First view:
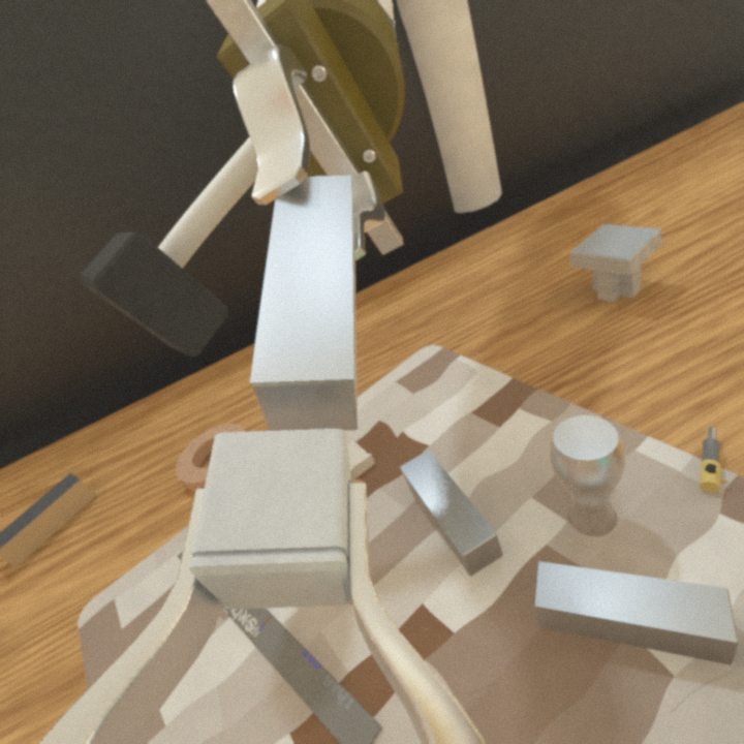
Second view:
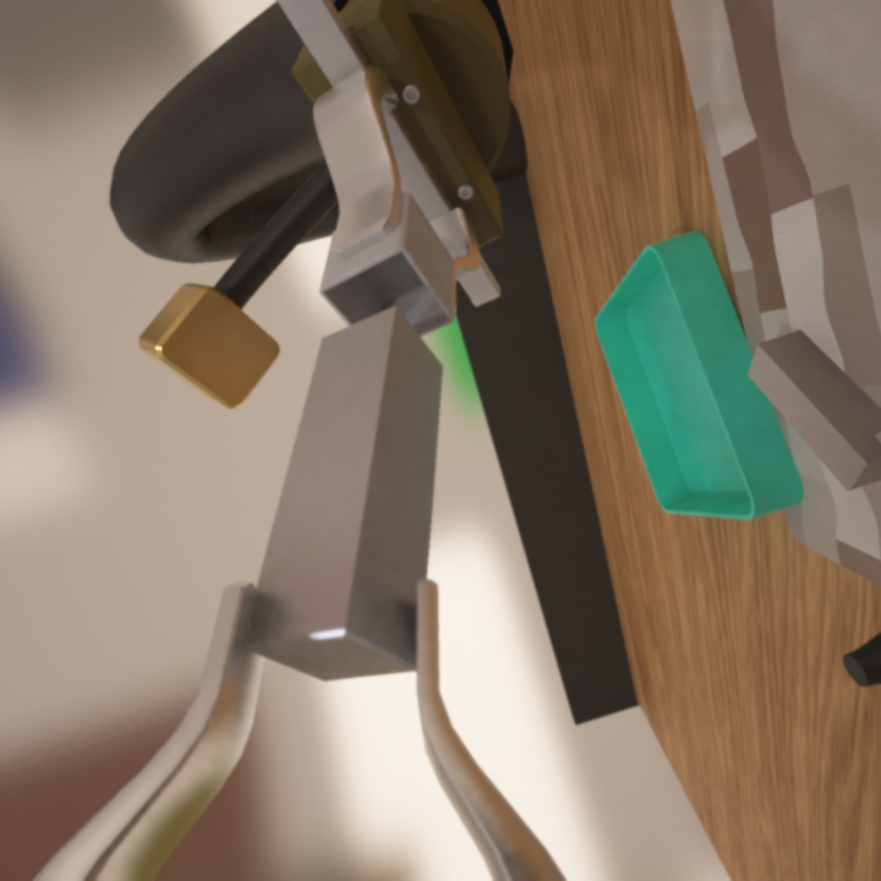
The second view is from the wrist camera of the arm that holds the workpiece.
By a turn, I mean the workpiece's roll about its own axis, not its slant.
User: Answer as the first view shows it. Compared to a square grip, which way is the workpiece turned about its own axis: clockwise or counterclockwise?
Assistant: Clockwise
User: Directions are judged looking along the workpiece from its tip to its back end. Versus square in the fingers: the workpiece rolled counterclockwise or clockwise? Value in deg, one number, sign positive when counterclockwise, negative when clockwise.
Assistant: -30
